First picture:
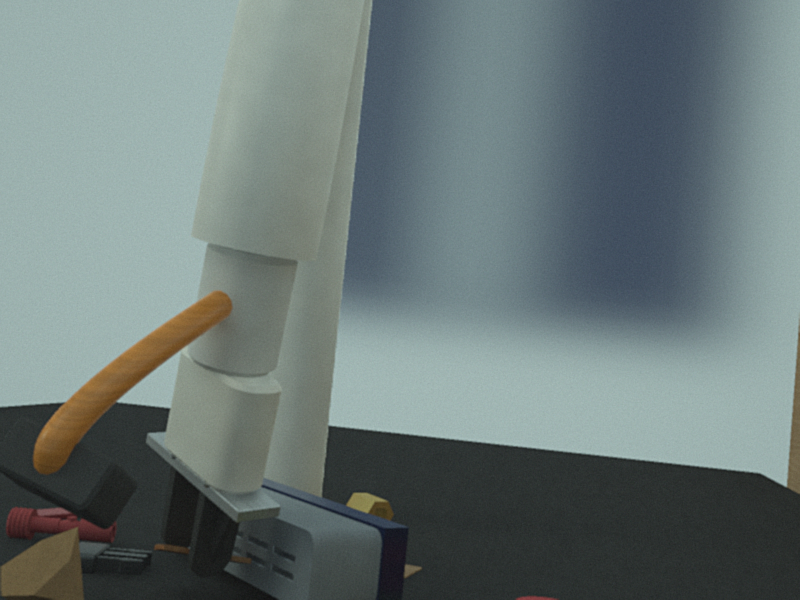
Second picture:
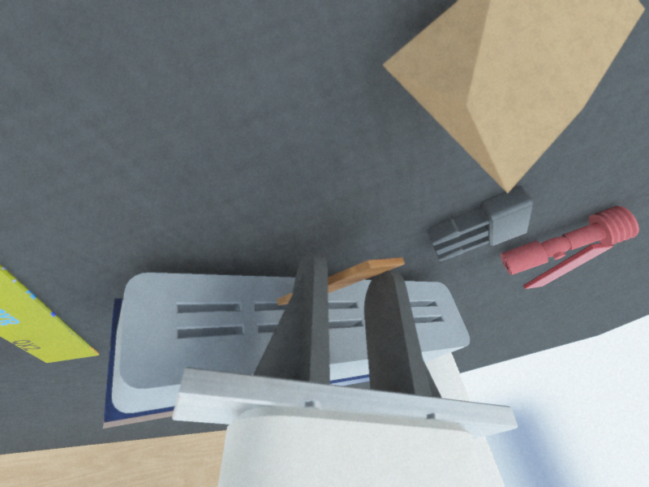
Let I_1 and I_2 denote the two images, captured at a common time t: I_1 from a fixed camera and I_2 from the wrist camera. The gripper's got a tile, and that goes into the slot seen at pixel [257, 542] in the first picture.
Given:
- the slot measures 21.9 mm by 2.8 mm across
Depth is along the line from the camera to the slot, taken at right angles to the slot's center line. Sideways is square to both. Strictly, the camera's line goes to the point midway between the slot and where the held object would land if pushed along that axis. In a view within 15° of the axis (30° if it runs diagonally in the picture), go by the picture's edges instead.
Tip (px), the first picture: (245, 561)
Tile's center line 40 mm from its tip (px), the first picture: (169, 548)
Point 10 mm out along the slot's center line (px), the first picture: (239, 543)
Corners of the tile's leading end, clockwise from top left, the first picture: (240, 558), (251, 558), (251, 563), (239, 563)
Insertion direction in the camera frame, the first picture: [0.81, 0.11, 0.58]
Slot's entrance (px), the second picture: (285, 327)
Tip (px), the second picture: (297, 298)
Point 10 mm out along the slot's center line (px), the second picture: (296, 317)
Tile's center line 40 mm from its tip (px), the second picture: (374, 267)
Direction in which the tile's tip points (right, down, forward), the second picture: [-0.70, 0.36, 0.61]
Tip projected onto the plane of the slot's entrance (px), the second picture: (294, 301)
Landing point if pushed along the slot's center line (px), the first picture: (249, 560)

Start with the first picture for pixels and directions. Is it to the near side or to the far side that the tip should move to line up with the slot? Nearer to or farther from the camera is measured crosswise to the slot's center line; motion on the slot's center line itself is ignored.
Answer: Near side

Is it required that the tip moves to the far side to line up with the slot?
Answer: No

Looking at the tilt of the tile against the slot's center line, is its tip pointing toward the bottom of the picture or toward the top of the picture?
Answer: Down

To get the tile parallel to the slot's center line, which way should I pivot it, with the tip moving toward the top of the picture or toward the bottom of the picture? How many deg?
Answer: Up, 11°

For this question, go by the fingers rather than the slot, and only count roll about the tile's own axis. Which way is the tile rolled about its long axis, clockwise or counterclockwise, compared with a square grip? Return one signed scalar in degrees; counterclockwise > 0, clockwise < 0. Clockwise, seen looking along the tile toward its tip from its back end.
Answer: 26

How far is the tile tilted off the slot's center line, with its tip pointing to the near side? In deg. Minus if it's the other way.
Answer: 11

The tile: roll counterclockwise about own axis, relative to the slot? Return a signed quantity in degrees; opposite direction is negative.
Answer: 12

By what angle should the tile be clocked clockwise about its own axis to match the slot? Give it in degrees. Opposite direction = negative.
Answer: 12

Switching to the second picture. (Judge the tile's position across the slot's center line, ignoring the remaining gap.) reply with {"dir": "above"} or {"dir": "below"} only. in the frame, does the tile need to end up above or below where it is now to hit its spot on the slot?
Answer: {"dir": "below"}
